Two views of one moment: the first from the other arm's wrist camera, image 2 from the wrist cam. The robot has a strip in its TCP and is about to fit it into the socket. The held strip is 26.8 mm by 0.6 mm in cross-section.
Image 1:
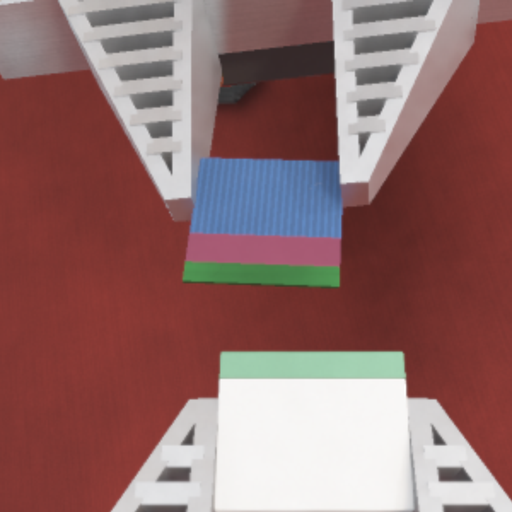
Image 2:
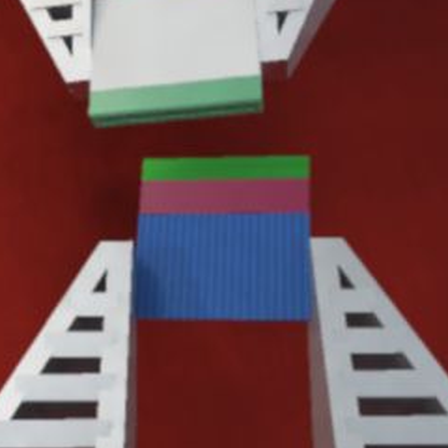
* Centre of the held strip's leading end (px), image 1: [260, 284]
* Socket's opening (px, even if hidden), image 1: [311, 356]
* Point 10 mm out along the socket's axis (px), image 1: [310, 305]
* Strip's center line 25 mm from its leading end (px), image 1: [270, 169]
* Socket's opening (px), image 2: [175, 114]
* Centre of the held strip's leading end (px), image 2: [224, 158]
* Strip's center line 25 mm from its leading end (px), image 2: [220, 305]
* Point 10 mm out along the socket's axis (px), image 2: [175, 164]
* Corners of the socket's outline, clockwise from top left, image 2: [99, 120], [252, 105], [253, 109], [101, 123]
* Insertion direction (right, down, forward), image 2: [-0.01, -0.92, 0.39]
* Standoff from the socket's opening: 0.012 m
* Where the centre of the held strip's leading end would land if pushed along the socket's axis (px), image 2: [222, 97]
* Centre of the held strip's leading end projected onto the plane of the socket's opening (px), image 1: [259, 345]
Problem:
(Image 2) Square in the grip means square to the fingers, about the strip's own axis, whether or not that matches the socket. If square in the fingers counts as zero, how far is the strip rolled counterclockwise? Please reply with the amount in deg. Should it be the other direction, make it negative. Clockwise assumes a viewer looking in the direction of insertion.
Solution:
6
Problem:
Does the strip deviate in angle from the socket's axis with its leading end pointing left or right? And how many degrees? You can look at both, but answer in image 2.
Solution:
Right, 3°
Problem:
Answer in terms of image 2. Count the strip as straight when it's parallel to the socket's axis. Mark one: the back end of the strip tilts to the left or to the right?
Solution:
left
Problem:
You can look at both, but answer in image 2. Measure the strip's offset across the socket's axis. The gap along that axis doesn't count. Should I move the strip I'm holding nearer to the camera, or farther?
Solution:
I should move it farther.
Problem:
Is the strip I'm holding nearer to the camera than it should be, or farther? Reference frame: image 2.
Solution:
It's nearer than it should be.
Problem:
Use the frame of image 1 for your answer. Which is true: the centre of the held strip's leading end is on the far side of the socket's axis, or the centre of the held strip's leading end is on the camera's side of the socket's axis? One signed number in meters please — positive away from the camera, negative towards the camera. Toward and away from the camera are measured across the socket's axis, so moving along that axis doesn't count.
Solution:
-0.004
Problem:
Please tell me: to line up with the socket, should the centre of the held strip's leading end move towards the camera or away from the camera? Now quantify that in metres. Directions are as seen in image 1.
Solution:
Away, 0.004 m
